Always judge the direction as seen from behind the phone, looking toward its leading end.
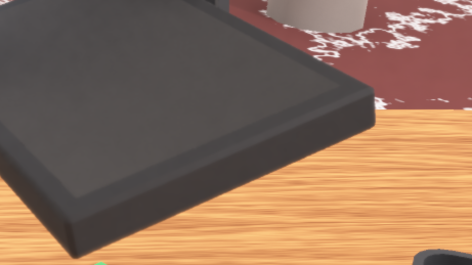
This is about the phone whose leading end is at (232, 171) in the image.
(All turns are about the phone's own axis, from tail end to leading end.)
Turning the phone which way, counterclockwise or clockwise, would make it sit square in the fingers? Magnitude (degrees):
16° counterclockwise

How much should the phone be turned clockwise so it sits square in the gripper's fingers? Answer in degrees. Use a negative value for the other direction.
-16
